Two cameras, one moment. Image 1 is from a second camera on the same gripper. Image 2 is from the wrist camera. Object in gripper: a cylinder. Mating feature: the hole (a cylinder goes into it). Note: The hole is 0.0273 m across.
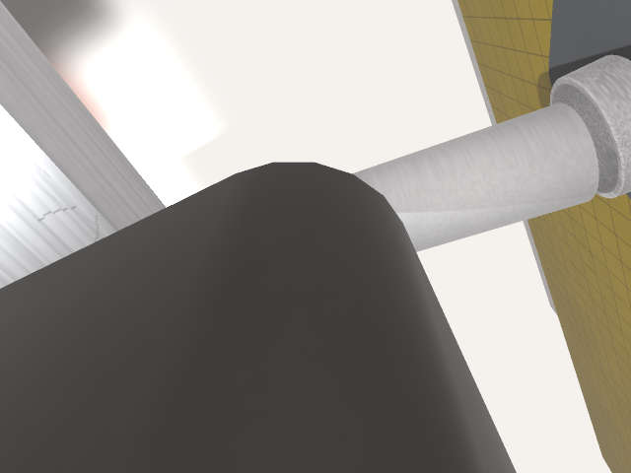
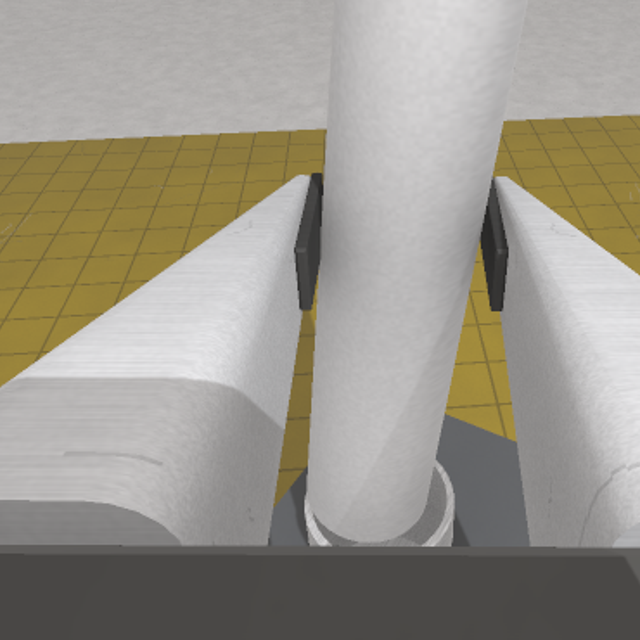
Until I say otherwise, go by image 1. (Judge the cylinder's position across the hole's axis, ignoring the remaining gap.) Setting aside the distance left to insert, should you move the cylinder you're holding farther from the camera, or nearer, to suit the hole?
Nearer

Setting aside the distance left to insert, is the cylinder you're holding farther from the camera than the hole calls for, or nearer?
Farther

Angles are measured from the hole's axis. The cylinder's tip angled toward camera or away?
away

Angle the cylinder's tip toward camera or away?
toward

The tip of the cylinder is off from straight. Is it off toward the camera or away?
away

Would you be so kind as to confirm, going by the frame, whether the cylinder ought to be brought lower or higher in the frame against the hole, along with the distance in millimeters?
Higher, 1.9 mm

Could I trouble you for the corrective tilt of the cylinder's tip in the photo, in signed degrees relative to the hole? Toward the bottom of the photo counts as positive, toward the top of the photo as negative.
-5.9°

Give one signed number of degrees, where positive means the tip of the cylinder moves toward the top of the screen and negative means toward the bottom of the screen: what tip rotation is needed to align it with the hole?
5.9
